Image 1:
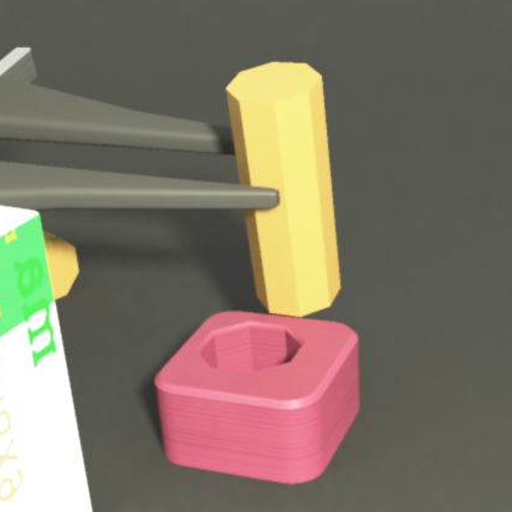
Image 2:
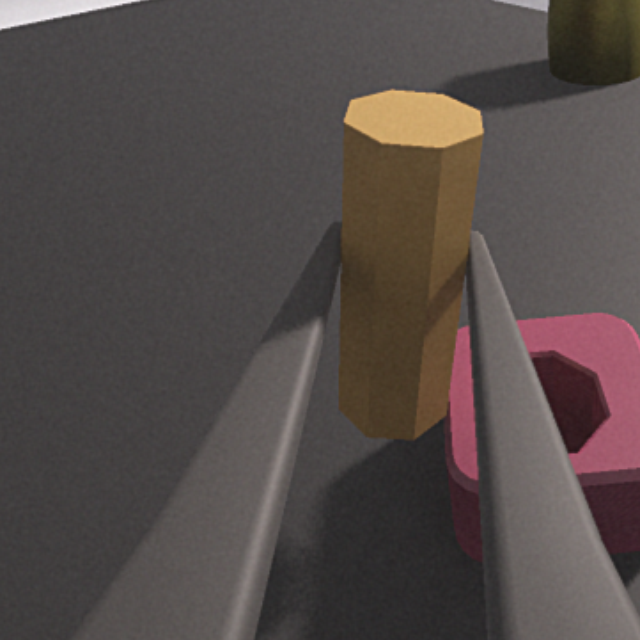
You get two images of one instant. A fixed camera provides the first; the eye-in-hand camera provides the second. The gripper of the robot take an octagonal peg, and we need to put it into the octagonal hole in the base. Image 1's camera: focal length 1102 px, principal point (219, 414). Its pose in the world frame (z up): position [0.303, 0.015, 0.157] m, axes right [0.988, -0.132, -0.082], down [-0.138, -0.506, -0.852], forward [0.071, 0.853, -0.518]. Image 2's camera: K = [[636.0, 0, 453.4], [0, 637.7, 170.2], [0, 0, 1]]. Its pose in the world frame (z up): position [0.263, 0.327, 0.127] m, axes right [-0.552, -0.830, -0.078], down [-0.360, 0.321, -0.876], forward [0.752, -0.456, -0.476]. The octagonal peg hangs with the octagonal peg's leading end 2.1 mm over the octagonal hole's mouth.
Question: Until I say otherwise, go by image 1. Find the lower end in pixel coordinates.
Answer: (298, 292)
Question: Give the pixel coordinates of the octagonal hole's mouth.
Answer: (250, 345)
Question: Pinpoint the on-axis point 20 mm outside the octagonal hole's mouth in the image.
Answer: (244, 275)
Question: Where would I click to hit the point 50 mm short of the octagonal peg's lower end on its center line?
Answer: (278, 127)
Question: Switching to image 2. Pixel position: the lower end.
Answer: (394, 394)
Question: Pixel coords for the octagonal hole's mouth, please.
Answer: (539, 399)
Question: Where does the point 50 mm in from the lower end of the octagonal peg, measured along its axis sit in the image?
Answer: (410, 182)
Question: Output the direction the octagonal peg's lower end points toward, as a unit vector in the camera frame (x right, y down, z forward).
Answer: [-0.10, 0.88, 0.46]
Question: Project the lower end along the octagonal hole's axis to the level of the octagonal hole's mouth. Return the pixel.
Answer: (395, 401)
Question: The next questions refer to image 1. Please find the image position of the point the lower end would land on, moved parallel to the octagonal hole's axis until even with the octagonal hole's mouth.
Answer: (298, 298)
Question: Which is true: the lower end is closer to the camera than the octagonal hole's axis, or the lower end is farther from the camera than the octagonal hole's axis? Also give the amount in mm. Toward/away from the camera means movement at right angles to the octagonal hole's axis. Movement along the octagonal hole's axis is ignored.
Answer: farther, 26.2 mm
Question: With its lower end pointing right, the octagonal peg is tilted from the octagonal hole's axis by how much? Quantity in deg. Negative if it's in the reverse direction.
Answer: 3.5
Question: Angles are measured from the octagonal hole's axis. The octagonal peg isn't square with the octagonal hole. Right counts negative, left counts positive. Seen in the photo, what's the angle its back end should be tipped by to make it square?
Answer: -3.5°
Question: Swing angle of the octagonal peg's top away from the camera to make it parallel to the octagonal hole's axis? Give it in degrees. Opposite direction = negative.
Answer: 9.5
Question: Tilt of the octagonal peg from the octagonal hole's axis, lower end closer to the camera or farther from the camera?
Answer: farther
